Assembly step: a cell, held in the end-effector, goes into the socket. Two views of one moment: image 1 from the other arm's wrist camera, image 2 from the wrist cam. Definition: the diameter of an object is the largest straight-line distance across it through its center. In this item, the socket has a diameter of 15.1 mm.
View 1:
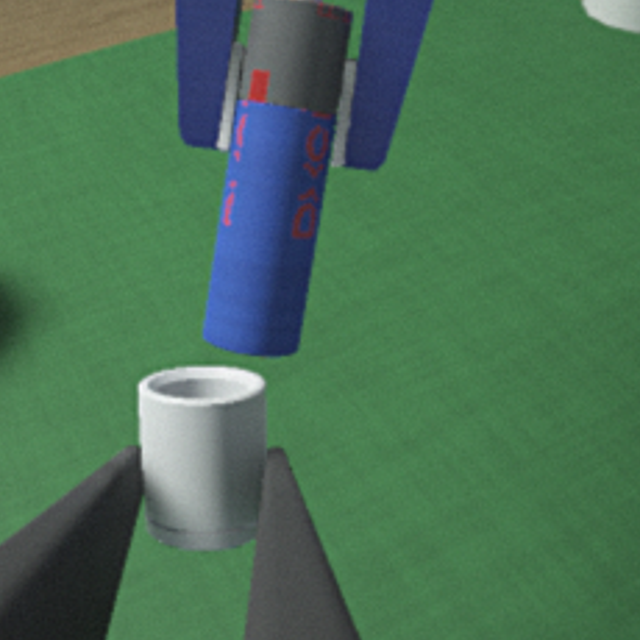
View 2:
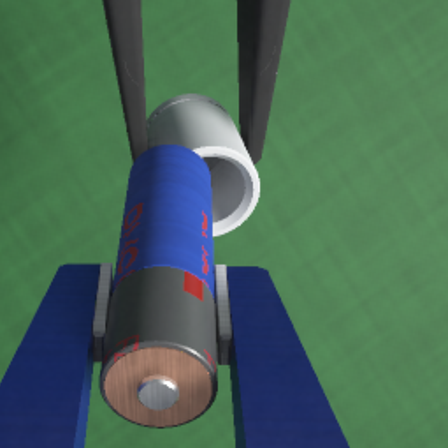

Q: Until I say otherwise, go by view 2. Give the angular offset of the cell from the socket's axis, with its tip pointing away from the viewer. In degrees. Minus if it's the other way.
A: 3
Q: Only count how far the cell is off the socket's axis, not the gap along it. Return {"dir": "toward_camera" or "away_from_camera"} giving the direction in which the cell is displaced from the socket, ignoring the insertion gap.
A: {"dir": "toward_camera"}
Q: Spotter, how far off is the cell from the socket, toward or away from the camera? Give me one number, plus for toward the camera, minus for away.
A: +10.9 mm
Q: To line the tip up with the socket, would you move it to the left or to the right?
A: Right
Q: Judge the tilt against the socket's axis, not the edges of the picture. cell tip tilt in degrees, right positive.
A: 9
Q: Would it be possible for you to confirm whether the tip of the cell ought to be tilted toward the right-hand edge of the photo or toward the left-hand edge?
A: It ought to be tilted toward the left-hand edge.
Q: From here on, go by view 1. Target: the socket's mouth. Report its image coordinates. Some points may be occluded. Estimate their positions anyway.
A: (202, 383)
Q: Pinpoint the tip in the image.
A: (250, 344)
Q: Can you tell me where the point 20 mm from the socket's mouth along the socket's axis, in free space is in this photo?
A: (199, 258)
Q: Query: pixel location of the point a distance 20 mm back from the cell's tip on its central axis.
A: (271, 210)
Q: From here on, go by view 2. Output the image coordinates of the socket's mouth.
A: (208, 194)
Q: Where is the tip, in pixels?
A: (169, 179)
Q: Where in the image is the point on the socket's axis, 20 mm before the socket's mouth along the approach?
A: (229, 255)
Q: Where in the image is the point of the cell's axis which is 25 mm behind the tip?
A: (165, 264)
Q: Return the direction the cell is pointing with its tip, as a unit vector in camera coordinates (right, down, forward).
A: [0.04, -0.52, 0.85]
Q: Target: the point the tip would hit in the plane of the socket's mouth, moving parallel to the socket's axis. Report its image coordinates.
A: (163, 156)
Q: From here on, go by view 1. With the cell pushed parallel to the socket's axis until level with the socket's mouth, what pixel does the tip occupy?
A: (251, 400)
